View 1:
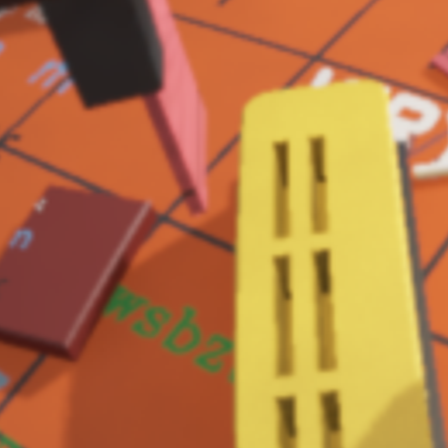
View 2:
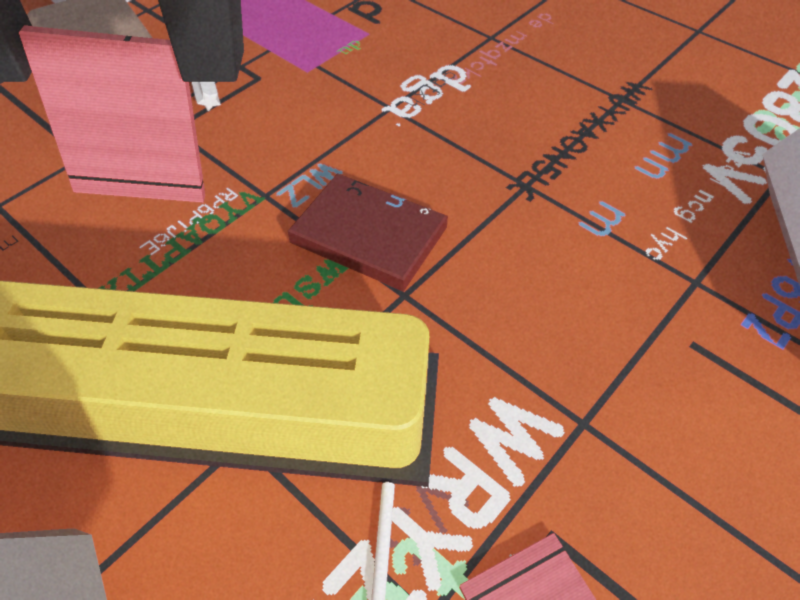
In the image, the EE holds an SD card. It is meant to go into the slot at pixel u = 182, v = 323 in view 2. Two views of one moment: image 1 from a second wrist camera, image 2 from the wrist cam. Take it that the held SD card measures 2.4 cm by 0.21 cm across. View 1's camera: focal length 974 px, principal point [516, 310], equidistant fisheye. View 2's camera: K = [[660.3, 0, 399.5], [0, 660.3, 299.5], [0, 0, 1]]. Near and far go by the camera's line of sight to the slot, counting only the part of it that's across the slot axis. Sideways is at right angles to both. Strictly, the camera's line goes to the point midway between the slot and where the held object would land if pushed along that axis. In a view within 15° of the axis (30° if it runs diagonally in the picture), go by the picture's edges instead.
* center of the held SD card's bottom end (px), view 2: [140, 194]

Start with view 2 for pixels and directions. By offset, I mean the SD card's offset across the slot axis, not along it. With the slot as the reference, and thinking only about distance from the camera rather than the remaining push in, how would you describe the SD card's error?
Further from the camera than the target

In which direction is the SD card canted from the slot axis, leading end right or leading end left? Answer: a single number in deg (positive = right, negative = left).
-8
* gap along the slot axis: 36.2 mm
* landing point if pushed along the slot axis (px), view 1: [251, 316]
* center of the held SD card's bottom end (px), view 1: [198, 159]
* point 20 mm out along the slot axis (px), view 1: [257, 232]

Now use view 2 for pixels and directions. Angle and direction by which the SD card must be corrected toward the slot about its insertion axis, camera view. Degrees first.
6° clockwise

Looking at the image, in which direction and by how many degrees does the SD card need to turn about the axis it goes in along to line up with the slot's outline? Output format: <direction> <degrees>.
clockwise 6
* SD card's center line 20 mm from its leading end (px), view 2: [118, 103]
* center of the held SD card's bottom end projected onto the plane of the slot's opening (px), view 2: [189, 305]
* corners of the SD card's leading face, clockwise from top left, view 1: [191, 112], [204, 109], [207, 213], [191, 217]
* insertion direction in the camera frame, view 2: [0.00, 0.59, 0.81]
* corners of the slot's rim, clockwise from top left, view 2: [131, 312], [237, 321], [234, 333], [126, 324]
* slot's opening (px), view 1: [282, 312]
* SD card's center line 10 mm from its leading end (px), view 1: [175, 101]

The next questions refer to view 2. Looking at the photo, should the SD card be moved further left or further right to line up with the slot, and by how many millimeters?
Further left, 3.0 mm

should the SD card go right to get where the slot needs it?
no
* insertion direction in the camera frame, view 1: [0.00, 0.60, 0.80]
